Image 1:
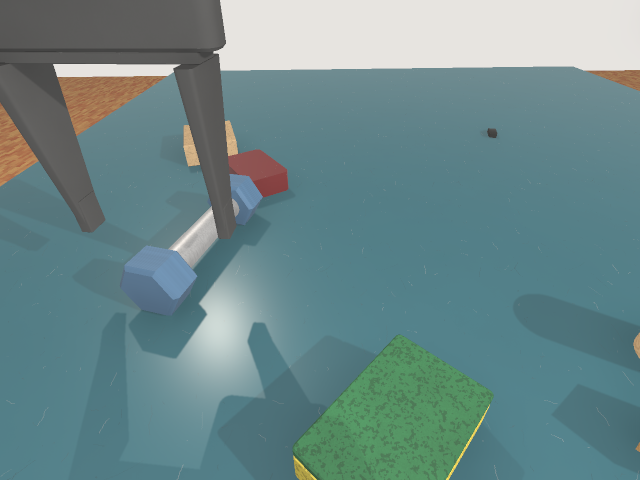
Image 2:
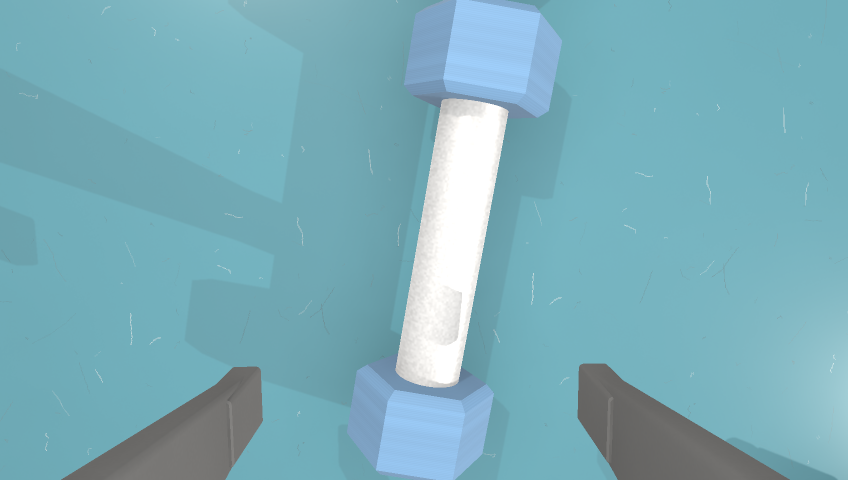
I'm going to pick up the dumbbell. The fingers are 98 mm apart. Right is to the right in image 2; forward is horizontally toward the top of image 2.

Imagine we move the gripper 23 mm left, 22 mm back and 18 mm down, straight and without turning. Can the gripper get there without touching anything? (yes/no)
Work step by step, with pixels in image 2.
Path of the gripper's tip: (420, 393) to (355, 435)
Height above the table: 57 mm to 39 mm
Nothing is in the way.
Answer: yes
